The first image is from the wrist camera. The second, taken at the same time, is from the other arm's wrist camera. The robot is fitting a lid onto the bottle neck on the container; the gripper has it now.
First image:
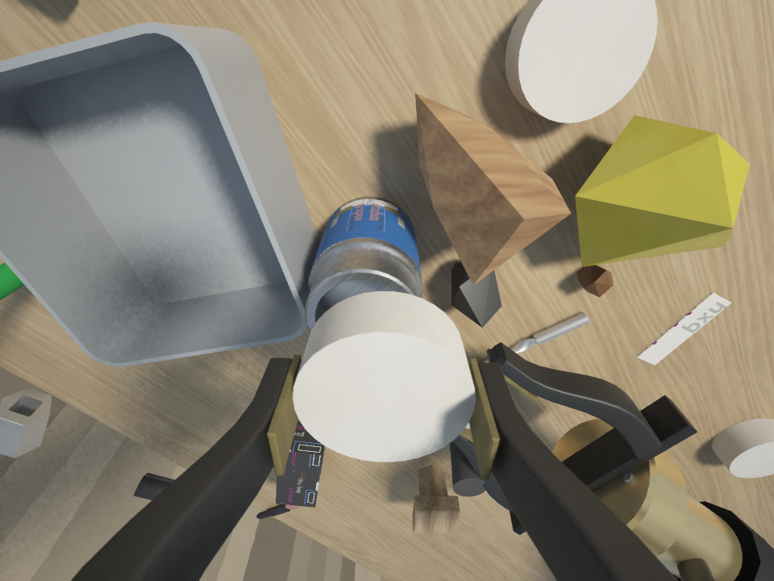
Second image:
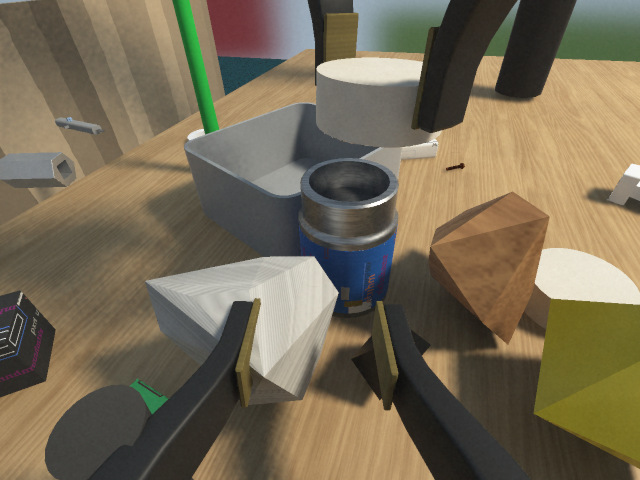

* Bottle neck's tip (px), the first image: x=362, y=320
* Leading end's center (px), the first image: x=385, y=357
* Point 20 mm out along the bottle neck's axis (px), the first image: x=359, y=356
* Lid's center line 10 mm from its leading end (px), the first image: x=384, y=379
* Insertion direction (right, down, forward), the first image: [0.00, -0.55, 0.83]
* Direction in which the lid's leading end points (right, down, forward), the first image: [0.01, -0.51, 0.86]
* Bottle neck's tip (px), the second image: x=349, y=179
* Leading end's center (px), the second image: x=377, y=123
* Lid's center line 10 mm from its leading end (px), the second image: x=380, y=97
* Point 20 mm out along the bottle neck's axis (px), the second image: x=350, y=137
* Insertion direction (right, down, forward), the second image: [0.03, 0.77, 0.64]
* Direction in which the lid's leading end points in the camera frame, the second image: [-0.01, 0.79, 0.61]
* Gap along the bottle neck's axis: 27.2 mm
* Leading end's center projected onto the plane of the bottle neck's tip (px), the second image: x=372, y=182
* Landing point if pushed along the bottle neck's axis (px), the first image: x=385, y=307

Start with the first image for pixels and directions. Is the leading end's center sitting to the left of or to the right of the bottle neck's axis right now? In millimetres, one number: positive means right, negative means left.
+8.5

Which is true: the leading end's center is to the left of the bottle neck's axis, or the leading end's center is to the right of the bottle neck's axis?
Right

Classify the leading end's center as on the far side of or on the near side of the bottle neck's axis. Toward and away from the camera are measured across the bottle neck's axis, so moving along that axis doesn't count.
Near side

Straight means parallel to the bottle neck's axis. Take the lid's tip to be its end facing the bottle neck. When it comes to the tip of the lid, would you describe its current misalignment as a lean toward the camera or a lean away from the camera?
Away

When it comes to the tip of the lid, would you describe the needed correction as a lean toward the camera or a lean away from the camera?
Toward

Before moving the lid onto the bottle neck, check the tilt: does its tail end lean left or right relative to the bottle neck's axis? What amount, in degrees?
1° left
